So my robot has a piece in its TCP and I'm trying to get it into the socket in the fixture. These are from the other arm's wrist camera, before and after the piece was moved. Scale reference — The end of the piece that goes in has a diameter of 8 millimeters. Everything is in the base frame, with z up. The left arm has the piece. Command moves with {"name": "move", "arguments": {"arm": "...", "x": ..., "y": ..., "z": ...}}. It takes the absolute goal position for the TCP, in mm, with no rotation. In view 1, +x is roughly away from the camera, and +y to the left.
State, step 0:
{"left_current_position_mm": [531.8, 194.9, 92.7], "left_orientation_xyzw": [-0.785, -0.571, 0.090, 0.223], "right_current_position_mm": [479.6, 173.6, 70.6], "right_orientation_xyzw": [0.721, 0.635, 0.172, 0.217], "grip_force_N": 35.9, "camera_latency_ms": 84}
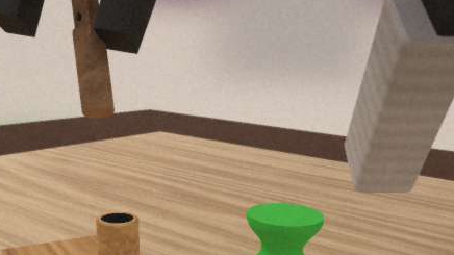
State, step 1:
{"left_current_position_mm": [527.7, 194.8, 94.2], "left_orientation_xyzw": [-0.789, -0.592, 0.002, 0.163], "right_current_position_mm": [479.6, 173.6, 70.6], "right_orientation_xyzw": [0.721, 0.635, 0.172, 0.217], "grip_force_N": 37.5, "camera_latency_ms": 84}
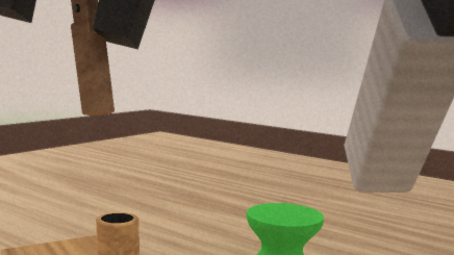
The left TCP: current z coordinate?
94.2

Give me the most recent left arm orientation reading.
[-0.789, -0.592, 0.002, 0.163]

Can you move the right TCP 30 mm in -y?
{"name": "move", "arguments": {"arm": "right", "x": 479.6, "y": 143.6, "z": 70.6}}
